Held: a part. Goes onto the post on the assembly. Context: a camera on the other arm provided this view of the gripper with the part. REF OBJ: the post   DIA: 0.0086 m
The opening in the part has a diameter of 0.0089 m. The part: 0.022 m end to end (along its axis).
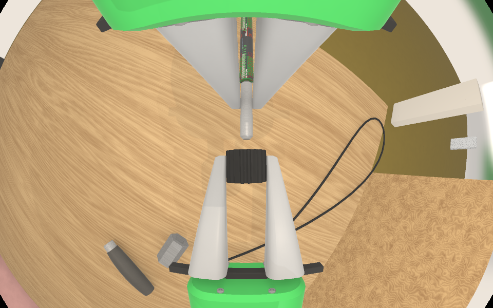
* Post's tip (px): [246, 139]
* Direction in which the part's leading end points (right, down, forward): [-0.02, -1.00, 0.07]
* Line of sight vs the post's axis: 79°
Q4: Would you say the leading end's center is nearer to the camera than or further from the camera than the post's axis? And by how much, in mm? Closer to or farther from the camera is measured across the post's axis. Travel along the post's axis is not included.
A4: Unclear from this view: probably between 2 mm nearer and 13 mm further. I'd look again from closer, or from another side.
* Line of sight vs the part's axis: 85°
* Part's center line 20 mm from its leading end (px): [246, 179]
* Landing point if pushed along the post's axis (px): [246, 140]
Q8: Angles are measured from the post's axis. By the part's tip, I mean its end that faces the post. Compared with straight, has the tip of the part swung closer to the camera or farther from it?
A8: closer
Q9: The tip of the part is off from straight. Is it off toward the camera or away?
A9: toward
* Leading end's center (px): [246, 150]
